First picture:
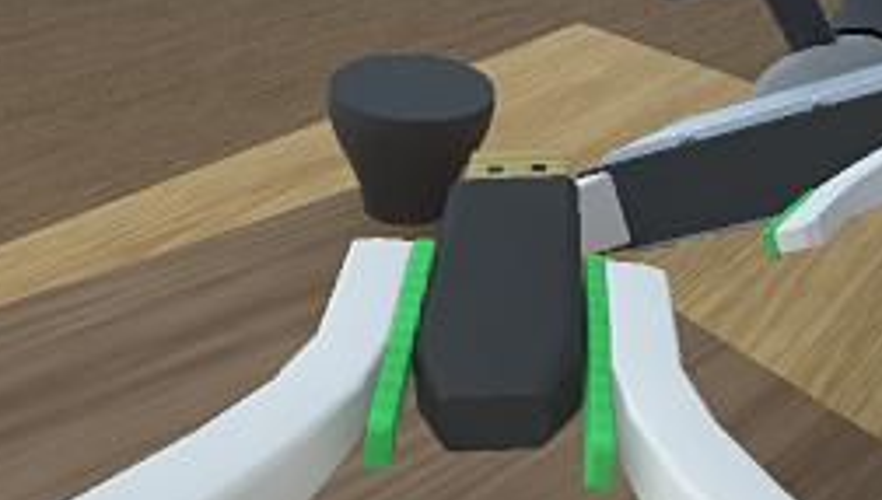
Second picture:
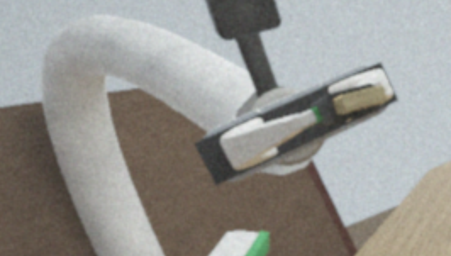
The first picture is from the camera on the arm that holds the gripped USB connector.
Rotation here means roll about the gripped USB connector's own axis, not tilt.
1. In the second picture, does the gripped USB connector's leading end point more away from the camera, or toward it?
toward
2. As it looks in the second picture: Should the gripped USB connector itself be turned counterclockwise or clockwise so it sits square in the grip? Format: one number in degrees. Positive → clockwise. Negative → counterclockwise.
-9
